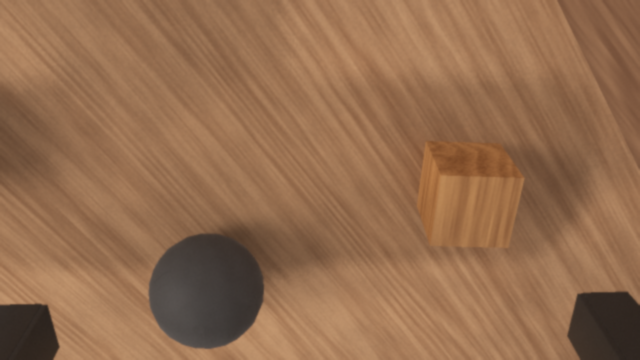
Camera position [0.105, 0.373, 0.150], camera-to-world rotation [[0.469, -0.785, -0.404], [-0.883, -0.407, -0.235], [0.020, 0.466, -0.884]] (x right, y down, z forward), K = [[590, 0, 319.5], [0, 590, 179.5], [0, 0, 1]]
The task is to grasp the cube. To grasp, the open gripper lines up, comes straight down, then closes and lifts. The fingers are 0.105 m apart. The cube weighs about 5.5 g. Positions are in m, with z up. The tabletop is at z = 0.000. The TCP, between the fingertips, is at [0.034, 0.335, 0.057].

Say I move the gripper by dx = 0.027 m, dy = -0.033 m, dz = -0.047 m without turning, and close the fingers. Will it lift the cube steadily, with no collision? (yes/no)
yes

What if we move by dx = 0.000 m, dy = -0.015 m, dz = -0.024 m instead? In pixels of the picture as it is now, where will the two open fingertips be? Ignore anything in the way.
[153, 280] and [581, 272]

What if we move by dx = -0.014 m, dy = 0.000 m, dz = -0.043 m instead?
[99, 252] and [478, 244]
